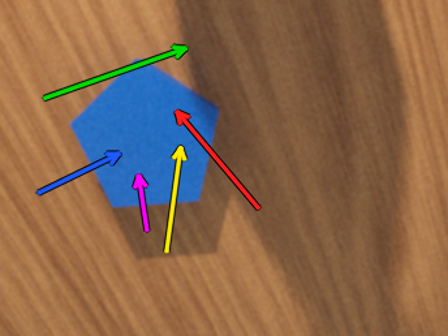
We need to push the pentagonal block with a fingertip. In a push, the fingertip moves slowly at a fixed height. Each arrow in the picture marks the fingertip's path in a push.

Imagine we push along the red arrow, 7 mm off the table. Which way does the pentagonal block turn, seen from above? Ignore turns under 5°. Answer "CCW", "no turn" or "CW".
CCW
